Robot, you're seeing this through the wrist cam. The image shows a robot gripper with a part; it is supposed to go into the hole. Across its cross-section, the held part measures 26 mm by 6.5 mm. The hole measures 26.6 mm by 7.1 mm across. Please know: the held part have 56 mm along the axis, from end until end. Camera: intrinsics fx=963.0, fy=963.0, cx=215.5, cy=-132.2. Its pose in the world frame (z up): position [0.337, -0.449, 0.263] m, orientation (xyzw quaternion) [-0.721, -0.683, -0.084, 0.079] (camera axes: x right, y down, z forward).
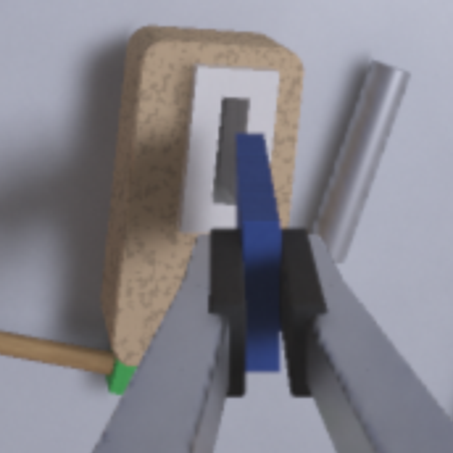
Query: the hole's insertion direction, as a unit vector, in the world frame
[0.00, 0.00, -1.00]

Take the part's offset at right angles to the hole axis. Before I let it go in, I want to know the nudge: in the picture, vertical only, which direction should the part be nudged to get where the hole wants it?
Up

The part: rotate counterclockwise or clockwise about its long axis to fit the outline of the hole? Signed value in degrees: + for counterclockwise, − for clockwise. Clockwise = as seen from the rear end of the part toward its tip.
-6.0

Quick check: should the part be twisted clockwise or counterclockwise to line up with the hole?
clockwise

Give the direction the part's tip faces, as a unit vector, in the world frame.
[0.01, 0.23, -0.97]

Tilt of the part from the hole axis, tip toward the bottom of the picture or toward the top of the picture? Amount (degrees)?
down, 0.1 degrees

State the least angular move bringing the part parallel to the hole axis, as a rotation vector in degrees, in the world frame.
[-13, 1, 0]

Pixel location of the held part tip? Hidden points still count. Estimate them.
(249, 189)

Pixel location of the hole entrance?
(230, 151)

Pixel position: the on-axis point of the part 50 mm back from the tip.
(259, 282)

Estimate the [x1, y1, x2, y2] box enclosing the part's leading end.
[235, 132, 264, 245]

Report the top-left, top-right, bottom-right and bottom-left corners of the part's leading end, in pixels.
(235, 132), (264, 132), (264, 245), (235, 245)

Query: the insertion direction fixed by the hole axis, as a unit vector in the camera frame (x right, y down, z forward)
[-0.23, 0.00, 0.97]

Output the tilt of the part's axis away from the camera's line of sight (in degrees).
18.5 degrees

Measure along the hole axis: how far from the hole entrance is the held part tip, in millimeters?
19.3 mm

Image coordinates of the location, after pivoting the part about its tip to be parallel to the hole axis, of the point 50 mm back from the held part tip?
(323, 279)

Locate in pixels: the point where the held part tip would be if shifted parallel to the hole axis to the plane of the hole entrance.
(229, 164)

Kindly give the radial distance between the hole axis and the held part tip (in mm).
3.1 mm
